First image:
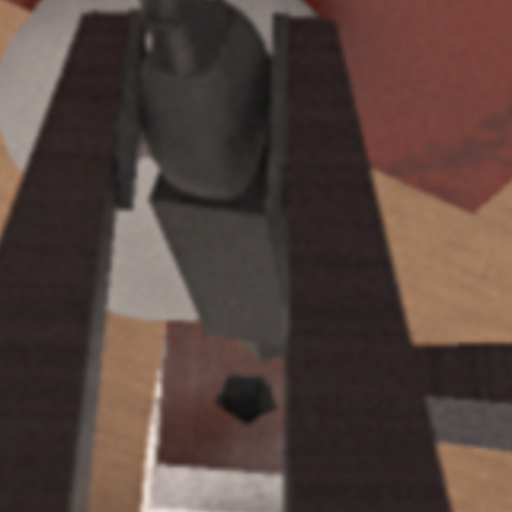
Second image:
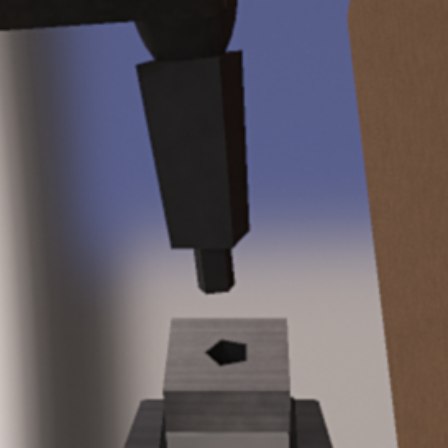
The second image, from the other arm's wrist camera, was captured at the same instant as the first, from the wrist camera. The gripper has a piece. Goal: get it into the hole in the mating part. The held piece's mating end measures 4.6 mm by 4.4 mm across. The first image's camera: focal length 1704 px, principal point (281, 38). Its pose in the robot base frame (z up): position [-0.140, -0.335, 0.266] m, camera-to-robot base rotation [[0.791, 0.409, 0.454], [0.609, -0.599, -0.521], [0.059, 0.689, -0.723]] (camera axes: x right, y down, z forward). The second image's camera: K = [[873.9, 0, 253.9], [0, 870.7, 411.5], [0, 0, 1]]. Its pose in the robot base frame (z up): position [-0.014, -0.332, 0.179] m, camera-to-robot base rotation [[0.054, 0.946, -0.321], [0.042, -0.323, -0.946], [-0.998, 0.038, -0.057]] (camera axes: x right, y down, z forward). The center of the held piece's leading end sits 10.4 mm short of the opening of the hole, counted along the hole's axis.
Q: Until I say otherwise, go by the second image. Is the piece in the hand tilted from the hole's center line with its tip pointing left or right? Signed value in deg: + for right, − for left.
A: 4.6
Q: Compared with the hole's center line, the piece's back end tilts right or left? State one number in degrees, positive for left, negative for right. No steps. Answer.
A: 4.6
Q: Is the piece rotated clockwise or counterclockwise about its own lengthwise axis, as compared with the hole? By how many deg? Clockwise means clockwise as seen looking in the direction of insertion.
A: 14.0° clockwise
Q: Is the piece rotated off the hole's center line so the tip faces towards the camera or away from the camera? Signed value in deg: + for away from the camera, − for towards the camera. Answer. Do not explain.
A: -15.3
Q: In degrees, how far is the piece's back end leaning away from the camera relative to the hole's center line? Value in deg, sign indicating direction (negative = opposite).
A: 15.3
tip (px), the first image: (269, 340)
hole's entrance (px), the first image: (246, 397)
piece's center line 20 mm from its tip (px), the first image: (235, 206)
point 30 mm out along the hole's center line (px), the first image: (291, 180)
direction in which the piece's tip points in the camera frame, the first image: [0.13, 0.65, 0.75]
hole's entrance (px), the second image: (228, 352)
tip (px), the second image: (217, 288)
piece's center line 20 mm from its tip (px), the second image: (197, 118)
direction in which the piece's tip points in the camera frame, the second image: [0.09, 0.89, 0.44]
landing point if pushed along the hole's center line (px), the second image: (219, 356)
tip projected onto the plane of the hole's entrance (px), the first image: (254, 408)
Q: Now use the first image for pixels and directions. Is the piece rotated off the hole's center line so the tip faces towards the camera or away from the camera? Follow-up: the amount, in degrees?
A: 7.7° away
